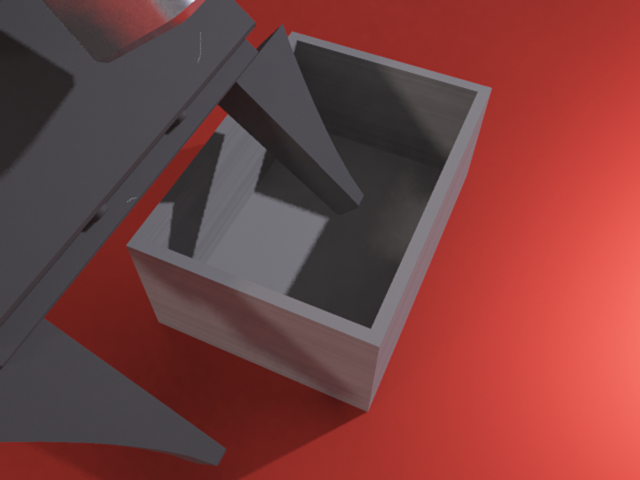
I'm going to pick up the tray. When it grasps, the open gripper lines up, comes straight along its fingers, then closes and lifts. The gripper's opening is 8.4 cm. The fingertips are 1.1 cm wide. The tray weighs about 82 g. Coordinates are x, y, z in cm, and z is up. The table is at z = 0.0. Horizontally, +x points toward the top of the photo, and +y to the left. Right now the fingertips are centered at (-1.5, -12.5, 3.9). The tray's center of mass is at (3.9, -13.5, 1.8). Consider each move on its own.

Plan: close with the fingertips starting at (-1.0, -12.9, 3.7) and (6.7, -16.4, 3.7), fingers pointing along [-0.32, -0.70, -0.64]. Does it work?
No.

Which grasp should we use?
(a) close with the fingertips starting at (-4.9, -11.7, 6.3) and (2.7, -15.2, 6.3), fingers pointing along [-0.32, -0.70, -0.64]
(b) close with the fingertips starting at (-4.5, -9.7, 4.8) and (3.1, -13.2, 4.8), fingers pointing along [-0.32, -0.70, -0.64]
(b)

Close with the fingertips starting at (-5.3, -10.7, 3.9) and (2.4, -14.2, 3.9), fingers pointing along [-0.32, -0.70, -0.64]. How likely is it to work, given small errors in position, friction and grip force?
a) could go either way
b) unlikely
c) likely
c

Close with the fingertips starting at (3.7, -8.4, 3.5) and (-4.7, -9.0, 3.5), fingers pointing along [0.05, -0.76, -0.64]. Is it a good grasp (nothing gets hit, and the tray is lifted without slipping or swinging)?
No

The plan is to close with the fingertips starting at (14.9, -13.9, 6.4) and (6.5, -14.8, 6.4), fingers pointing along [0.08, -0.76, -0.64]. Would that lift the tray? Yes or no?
No

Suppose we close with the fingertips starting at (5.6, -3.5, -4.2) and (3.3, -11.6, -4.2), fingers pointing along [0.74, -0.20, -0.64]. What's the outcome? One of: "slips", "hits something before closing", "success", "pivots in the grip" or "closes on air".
hits something before closing
